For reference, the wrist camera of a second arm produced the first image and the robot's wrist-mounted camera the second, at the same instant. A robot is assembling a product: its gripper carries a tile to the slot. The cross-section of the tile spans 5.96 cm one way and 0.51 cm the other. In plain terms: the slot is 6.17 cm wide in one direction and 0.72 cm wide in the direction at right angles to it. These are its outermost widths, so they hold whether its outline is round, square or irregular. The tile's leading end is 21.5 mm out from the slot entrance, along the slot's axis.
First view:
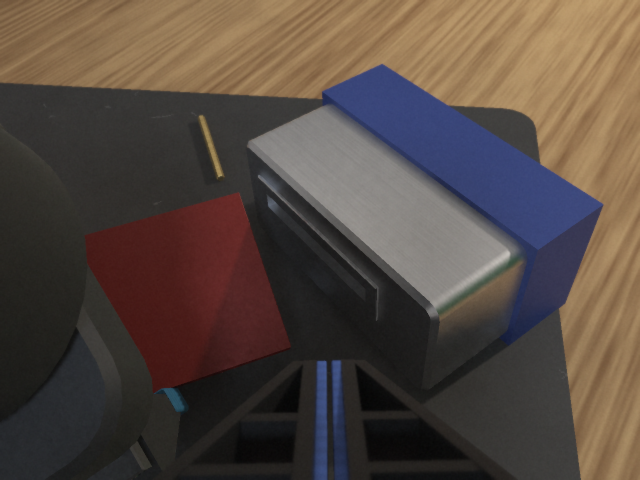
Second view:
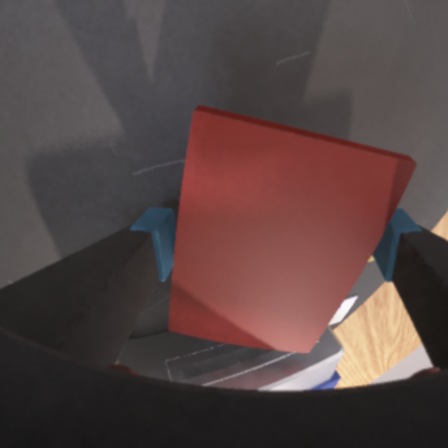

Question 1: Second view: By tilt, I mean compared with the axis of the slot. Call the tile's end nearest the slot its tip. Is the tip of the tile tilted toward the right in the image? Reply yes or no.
no
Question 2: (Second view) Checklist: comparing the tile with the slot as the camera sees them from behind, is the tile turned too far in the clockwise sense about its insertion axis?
Yes
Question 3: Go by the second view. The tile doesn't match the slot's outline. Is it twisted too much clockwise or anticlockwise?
clockwise
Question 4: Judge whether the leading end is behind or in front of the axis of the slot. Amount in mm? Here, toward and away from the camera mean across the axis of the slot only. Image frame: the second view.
In front, 1.9 mm
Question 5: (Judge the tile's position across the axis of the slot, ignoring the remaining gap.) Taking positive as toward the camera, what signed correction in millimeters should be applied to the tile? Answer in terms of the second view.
-1.9 mm
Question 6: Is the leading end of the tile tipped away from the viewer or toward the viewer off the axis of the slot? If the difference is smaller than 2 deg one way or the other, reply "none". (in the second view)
Toward
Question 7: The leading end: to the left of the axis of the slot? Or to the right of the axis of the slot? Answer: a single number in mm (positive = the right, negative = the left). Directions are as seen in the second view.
0.3
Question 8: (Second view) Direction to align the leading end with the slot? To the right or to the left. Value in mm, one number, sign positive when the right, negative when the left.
-0.3
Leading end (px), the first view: (264, 268)
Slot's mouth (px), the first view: (312, 244)
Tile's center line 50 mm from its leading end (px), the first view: (123, 312)
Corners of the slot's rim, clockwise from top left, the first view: (266, 193), (365, 289), (365, 302), (268, 206)
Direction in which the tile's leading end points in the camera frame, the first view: [0.93, -0.28, 0.22]
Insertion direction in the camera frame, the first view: [0.80, -0.46, 0.39]
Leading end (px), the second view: (240, 340)
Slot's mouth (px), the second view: (242, 354)
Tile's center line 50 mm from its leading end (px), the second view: (269, 262)
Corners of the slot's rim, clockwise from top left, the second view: (178, 367), (296, 326), (303, 337), (182, 380)
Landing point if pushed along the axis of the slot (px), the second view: (243, 358)
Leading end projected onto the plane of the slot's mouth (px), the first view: (312, 241)
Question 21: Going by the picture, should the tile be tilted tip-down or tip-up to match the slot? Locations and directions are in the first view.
tip-up
